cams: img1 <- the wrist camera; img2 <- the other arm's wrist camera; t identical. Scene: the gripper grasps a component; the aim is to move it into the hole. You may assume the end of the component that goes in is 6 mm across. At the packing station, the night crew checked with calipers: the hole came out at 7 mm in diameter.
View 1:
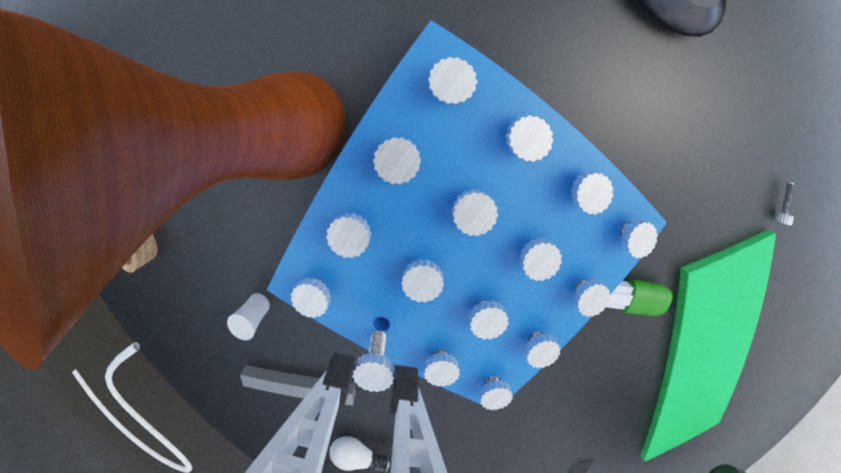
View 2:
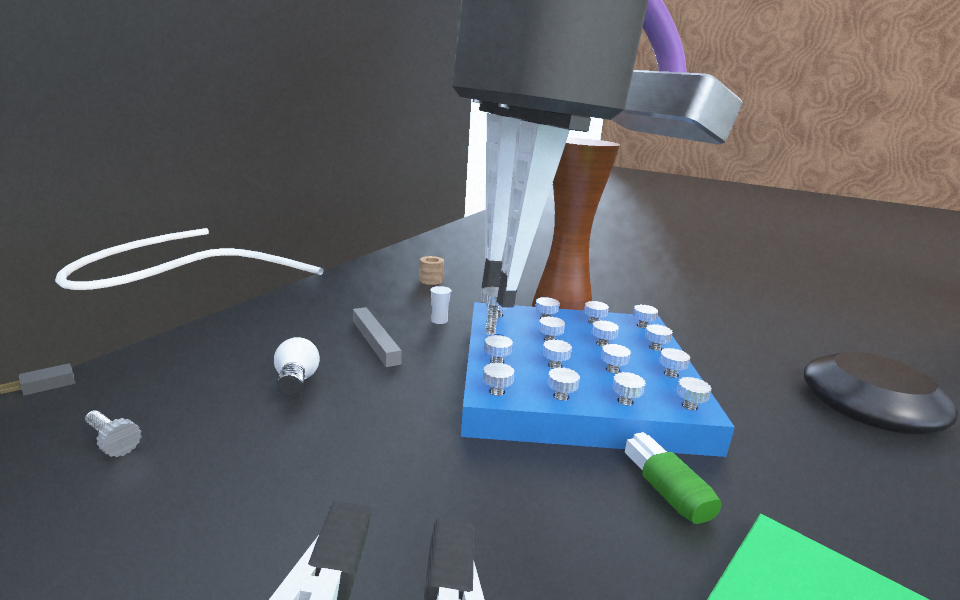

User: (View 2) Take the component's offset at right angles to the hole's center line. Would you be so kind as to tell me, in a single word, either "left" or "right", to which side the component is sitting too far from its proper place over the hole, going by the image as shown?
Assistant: left

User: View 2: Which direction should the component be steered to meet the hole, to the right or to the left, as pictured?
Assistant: It should be steered to the right.

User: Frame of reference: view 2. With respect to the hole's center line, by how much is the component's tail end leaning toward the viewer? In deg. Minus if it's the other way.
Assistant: 1.3

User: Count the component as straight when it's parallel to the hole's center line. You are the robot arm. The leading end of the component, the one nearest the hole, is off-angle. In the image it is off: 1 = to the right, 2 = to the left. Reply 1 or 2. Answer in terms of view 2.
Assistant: 2

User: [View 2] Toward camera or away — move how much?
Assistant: 2 mm away from the camera.
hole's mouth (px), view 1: [381, 324]
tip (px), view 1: [378, 336]
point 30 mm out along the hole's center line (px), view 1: [371, 374]
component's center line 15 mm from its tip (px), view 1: [375, 359]
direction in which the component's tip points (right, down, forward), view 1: [-0.03, -0.33, 0.94]
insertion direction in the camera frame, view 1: [0.01, -0.34, 0.94]
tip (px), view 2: [490, 332]
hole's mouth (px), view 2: [497, 335]
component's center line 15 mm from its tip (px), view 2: [493, 308]
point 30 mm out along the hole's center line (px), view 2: [501, 286]
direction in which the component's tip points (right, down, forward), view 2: [-0.10, 0.91, 0.39]
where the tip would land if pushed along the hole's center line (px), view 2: [490, 336]
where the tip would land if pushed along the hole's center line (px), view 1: [379, 332]
